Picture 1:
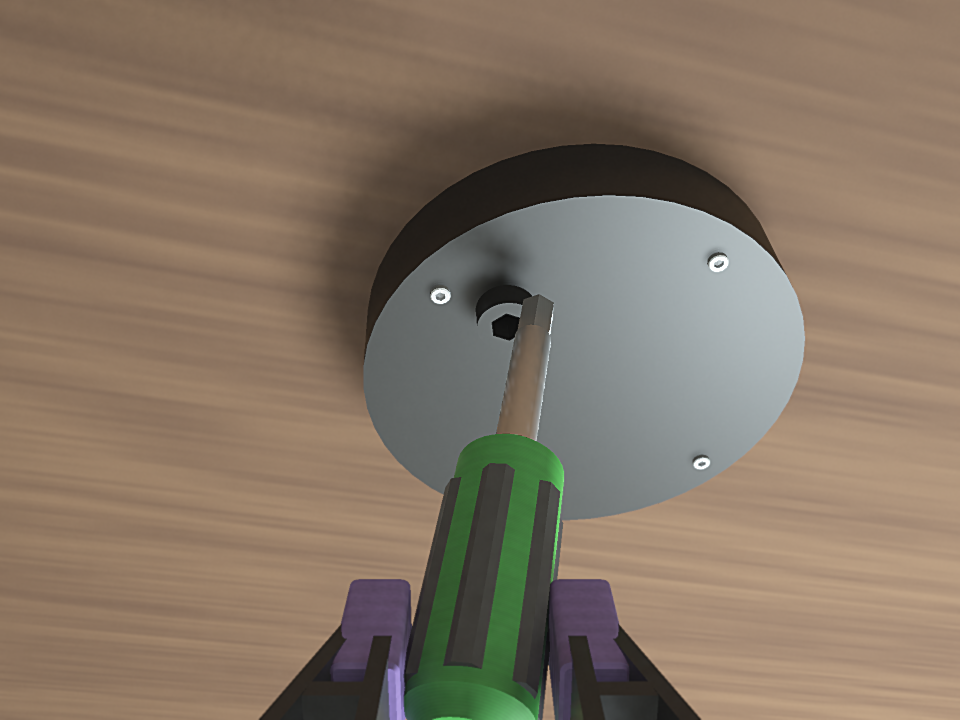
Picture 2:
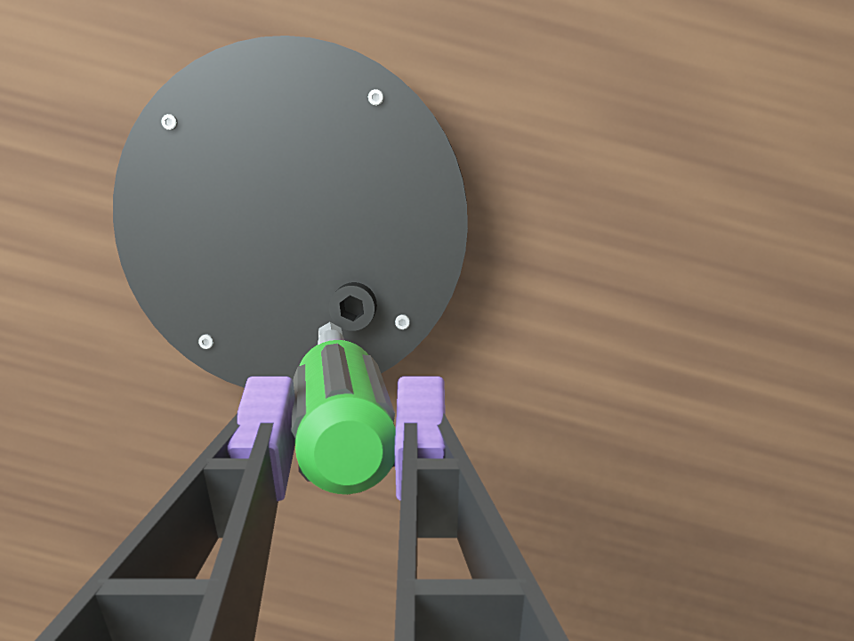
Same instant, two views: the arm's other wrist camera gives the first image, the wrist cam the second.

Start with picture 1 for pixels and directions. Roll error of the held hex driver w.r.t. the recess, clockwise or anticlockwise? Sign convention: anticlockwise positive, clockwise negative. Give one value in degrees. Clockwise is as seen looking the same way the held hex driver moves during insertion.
-7

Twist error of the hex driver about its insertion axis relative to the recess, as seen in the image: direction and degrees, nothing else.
clockwise 7°

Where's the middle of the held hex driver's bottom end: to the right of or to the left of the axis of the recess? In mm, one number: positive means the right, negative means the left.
+6.6

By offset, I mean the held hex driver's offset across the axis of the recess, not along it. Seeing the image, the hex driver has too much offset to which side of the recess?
The right

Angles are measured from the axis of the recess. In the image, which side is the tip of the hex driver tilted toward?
Right

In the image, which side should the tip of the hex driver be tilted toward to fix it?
Left

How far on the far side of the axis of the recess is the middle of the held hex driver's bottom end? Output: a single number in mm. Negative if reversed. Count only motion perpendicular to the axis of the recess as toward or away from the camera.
-5.9

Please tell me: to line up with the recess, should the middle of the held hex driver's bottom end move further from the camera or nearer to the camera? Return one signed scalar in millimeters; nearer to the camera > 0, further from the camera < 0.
-5.9

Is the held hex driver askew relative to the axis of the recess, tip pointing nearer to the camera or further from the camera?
Further
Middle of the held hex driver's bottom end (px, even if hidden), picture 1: (538, 306)
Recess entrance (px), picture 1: (507, 327)
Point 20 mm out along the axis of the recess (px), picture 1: (515, 396)
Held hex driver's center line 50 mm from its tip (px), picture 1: (505, 502)
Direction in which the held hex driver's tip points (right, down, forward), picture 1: [0.15, -0.65, 0.74]
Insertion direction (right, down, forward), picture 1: [-0.05, -0.67, 0.74]
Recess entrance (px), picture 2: (351, 308)
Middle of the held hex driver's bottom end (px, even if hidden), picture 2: (330, 334)
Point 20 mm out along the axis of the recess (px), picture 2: (340, 323)
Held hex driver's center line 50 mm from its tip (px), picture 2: (338, 386)
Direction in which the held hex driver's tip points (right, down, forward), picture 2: [-0.15, -0.21, 0.97]
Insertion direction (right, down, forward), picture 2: [0.05, -0.20, 0.98]
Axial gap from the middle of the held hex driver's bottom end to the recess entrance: 2.1 mm
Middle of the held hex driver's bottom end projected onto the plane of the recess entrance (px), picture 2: (331, 332)
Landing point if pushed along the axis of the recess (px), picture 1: (537, 300)

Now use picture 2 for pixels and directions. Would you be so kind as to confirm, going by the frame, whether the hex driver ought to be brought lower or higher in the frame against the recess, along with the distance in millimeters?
Higher, 6.8 mm

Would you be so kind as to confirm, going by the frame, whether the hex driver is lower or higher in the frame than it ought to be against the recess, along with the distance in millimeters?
Lower, 6.8 mm
